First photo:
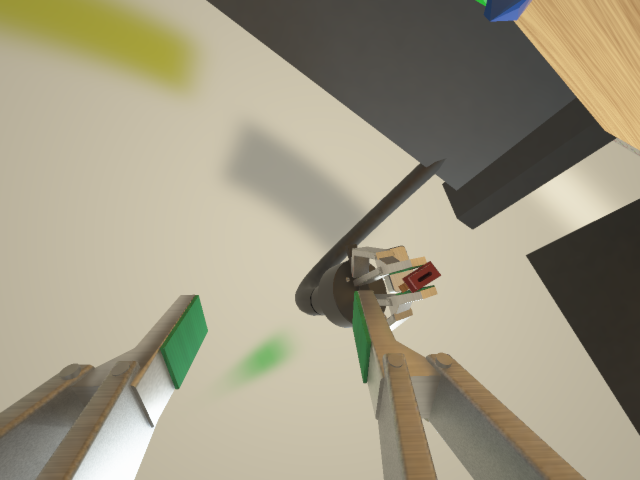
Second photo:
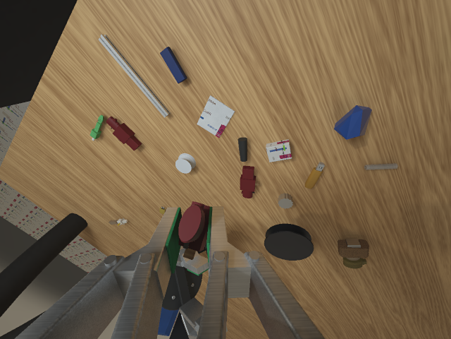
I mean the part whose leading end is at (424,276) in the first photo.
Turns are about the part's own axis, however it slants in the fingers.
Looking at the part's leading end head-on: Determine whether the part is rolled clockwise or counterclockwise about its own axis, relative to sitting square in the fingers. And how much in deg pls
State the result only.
18° counterclockwise

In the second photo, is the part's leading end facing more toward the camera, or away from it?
away

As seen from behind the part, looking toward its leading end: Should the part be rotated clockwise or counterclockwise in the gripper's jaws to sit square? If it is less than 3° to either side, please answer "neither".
counterclockwise
